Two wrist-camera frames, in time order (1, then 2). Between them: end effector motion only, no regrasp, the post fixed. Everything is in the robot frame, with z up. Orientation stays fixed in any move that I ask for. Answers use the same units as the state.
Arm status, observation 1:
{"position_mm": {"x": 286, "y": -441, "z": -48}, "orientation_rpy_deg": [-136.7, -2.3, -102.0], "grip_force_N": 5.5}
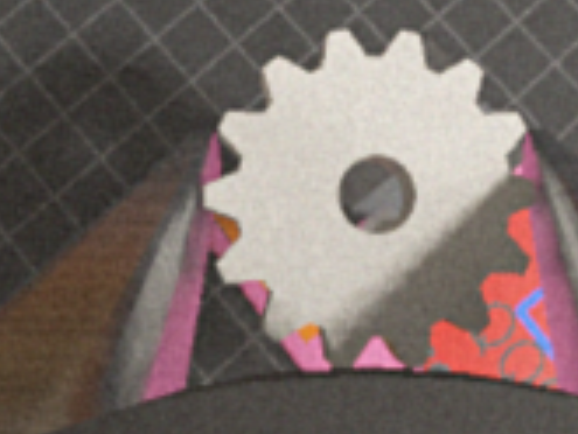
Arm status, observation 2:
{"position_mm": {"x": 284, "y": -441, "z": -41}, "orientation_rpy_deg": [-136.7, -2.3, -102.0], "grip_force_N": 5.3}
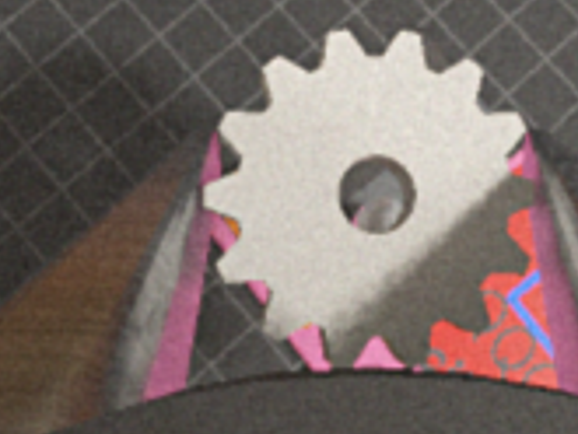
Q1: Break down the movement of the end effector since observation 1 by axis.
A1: {"x": -2, "y": 0, "z": 7}

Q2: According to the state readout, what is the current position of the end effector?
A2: {"x": 284, "y": -441, "z": -41}
